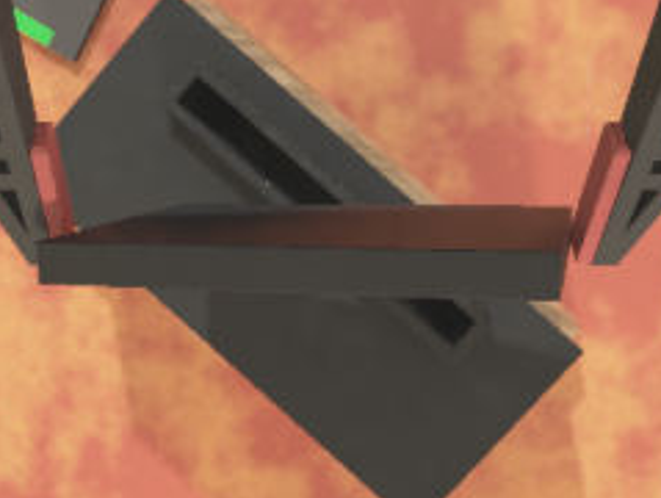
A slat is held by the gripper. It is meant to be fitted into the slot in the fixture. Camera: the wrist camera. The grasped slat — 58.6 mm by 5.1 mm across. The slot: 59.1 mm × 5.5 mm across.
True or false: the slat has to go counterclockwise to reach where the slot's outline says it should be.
False.
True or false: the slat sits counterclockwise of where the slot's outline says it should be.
True.
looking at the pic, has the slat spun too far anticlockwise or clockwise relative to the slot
anticlockwise
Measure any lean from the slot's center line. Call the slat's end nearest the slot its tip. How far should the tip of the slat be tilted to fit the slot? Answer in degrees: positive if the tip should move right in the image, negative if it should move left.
-10.8°
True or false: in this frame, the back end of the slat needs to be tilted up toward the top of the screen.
True
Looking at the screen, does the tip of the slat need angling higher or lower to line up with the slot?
Lower
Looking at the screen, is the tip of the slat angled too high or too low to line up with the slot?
Too high
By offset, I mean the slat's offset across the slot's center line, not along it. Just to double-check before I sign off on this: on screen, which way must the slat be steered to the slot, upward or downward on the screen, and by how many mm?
Upward, 1 mm
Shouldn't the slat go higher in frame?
Yes
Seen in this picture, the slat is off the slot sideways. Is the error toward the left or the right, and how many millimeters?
Toward the right, 7 mm
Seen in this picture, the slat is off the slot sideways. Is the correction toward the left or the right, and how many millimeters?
Toward the left, 7 mm
